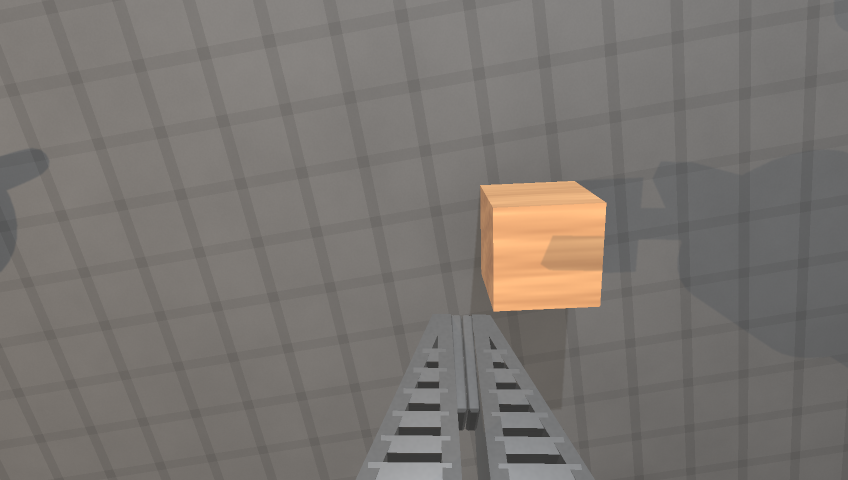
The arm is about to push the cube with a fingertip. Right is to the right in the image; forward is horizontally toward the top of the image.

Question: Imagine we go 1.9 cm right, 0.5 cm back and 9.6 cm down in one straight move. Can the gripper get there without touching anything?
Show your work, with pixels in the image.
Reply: Path of the gripper's tip: [460, 325] to [489, 224]
Height above the table: 15.3 cm to 5.7 cm
Nothing is in the way.
Answer: Yes.
